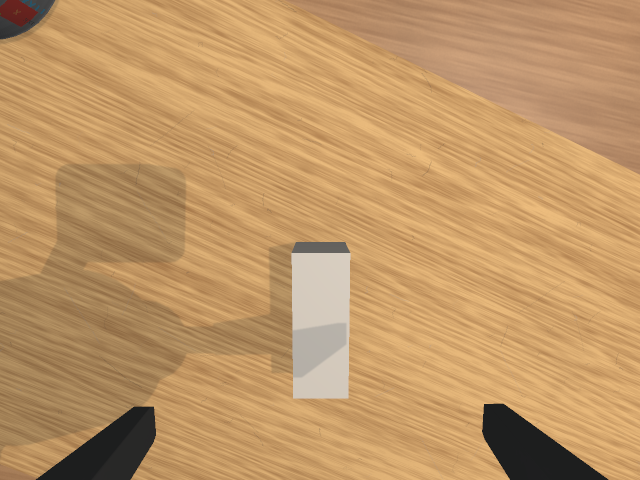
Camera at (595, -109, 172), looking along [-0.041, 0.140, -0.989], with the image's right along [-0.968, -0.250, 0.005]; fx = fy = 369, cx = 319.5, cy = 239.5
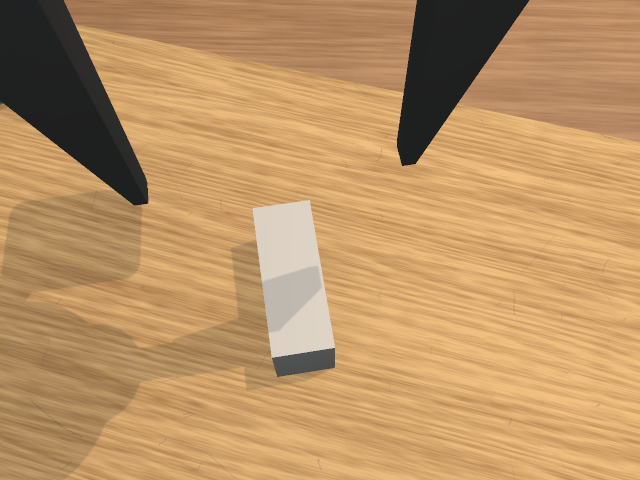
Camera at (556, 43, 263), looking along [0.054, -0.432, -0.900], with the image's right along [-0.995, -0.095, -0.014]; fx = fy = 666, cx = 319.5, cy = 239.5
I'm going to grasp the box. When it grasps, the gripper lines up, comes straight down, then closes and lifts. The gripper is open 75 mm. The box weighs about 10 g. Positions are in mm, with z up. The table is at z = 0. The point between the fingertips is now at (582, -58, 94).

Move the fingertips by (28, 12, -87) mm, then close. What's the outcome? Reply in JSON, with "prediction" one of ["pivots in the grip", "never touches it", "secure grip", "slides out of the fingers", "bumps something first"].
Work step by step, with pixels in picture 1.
Open fingertips: (171, 312) and (333, 311)
Their height above the table: 7 mm
Way in: a finger hits the box at (335, 336).
Answer: {"prediction": "bumps something first"}
